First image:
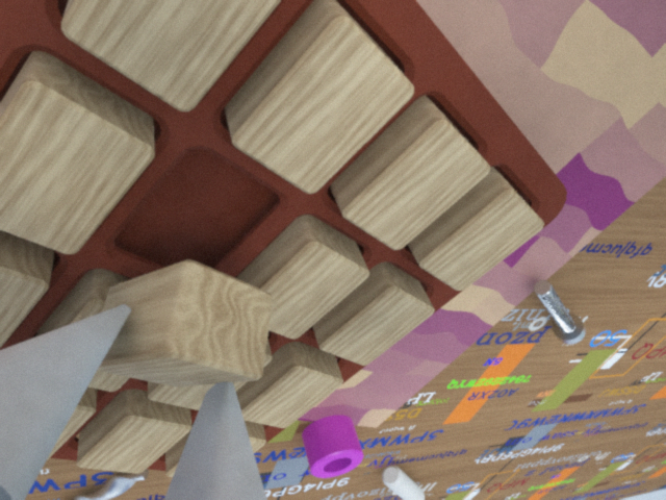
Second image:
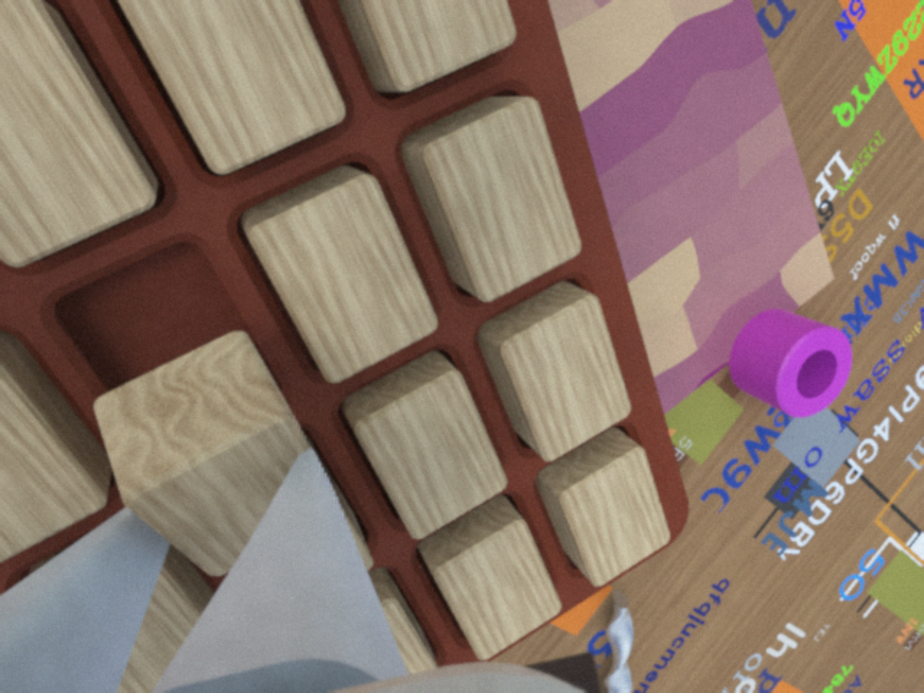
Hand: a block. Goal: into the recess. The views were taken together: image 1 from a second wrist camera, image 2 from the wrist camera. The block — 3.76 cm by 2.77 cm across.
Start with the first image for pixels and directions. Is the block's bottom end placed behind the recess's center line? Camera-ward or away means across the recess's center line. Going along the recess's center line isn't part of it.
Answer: Yes

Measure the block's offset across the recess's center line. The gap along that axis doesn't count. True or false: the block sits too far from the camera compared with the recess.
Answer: True

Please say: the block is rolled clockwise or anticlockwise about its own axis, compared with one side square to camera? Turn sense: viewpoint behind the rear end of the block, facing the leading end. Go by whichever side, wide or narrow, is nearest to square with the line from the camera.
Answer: Clockwise
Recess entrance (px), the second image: (176, 356)
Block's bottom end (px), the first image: (190, 289)
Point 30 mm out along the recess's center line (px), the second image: (175, 415)
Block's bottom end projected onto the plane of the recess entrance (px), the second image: (205, 384)
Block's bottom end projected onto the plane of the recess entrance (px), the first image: (186, 249)
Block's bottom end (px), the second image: (208, 415)
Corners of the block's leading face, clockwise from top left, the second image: (94, 398), (238, 328), (295, 428), (183, 488)

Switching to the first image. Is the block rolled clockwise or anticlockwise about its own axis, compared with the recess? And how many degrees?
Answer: 2.2° clockwise

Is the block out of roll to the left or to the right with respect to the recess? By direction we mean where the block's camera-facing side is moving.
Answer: Right

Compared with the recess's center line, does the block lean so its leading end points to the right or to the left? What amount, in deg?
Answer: 16.4° right

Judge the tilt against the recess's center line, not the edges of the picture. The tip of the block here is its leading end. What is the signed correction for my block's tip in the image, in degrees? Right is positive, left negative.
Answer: -16.4°
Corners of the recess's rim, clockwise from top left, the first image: (195, 147), (287, 203), (201, 290), (106, 252)
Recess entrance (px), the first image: (198, 227)

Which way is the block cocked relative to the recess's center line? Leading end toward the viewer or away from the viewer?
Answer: Toward

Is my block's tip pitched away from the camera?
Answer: No.
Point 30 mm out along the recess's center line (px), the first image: (209, 308)
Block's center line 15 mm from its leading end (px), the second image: (234, 475)
